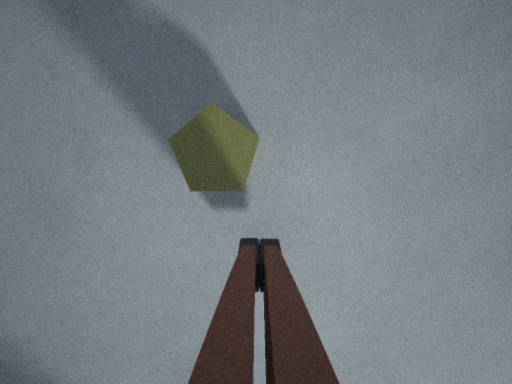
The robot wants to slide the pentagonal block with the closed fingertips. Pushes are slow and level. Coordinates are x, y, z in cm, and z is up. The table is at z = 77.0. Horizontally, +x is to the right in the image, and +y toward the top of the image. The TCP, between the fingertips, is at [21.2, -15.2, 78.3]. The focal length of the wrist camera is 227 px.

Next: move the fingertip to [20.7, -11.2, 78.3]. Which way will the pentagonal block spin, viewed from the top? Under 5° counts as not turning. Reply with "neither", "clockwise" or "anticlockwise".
anticlockwise

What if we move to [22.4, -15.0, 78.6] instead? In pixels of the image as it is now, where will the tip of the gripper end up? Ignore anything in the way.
[283, 249]

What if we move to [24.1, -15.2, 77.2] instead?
[312, 240]

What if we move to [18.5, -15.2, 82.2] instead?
[177, 309]
